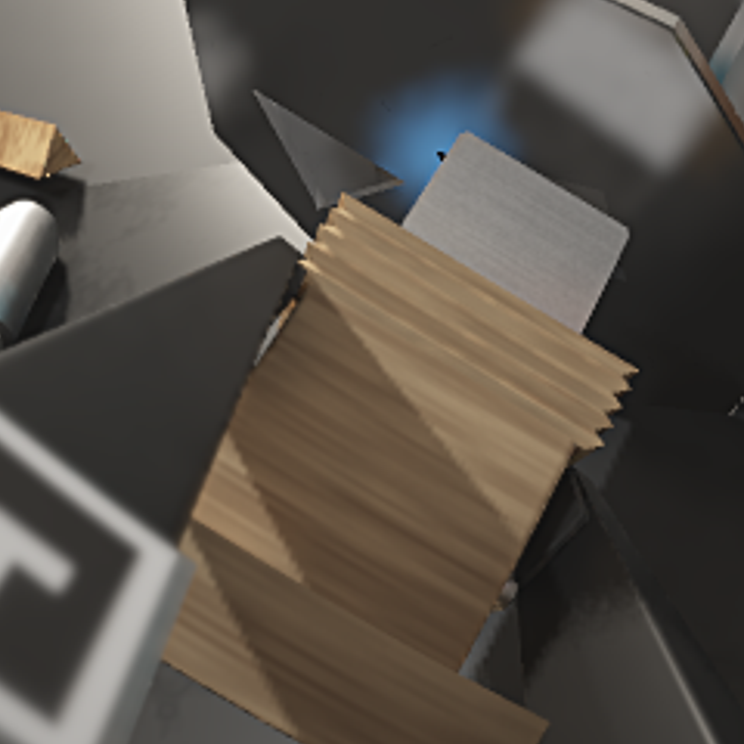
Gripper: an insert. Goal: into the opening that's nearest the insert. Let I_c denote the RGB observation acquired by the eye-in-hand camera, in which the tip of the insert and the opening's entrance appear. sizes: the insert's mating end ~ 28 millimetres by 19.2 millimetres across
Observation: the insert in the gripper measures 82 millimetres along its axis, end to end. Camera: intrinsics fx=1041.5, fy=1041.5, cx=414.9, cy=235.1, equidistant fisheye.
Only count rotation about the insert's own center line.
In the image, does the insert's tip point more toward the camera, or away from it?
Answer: Away
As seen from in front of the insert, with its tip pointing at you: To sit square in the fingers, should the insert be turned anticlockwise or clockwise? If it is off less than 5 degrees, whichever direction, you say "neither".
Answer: Anticlockwise
